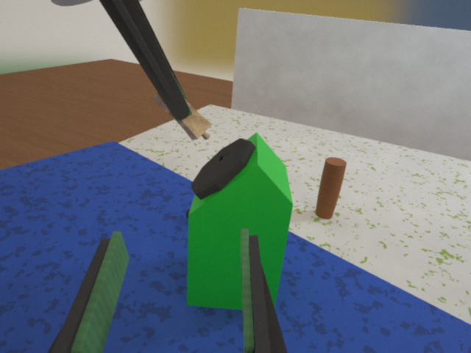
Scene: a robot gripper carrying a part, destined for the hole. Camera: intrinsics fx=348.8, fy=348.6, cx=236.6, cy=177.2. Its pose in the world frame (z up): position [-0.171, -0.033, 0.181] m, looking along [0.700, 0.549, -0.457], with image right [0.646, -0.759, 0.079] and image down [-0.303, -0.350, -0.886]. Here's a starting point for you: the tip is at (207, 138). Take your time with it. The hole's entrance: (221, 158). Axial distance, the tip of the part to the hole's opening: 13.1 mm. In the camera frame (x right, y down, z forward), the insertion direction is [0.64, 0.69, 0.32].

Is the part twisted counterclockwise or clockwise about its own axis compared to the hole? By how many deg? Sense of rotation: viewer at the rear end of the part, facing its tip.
Unclear from this view: somewhere between 28° counterclockwise and 72° counterclockwise. A closer look or another angle would help.

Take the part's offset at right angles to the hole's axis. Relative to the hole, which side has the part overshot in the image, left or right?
Right

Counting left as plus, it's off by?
-2 mm

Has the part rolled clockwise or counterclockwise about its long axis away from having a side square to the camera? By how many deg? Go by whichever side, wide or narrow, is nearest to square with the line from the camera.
Can't tell exactly from this view: probably between 16° clockwise and 28° counterclockwise. A closer look or another angle would help.

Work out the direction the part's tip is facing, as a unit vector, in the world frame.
[0.44, -0.58, -0.69]

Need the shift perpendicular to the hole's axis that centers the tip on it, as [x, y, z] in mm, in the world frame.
[-6.4, -5.6, 0.4]

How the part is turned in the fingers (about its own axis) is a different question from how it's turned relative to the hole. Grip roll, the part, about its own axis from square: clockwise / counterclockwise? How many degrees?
Hard to tell from this view: somewhere between 16° counterclockwise and 60° counterclockwise. A closer look or another angle would help.

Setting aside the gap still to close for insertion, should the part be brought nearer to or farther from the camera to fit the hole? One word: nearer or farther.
nearer

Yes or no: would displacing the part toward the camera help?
Yes

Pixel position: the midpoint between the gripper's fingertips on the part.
(185, 115)

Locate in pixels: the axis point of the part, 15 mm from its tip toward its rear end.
(190, 120)

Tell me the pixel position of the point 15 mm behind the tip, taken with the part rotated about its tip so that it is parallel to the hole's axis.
(191, 120)

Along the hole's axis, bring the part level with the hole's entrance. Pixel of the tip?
(221, 153)
